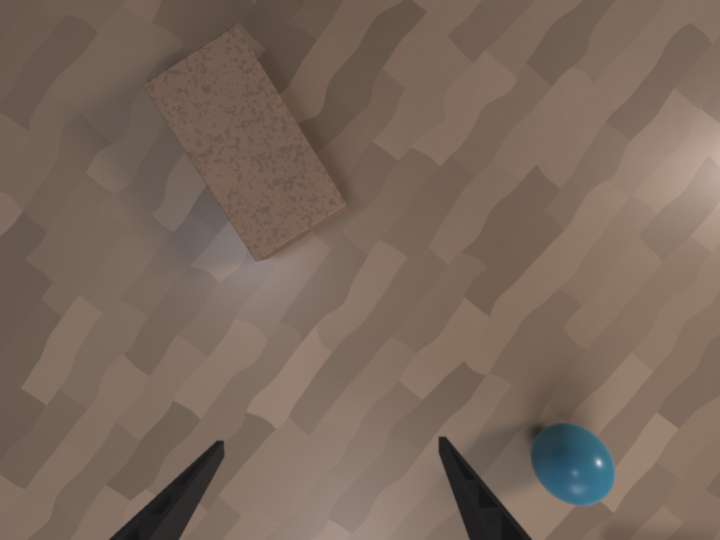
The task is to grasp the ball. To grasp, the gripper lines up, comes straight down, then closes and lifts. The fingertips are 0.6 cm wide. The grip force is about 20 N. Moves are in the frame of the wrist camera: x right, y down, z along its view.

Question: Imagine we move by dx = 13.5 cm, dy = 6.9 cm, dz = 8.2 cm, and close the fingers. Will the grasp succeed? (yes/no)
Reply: no

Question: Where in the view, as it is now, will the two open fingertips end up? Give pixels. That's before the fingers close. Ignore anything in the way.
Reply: [501, 499] and [637, 496]

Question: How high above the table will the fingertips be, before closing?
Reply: 2.5 cm
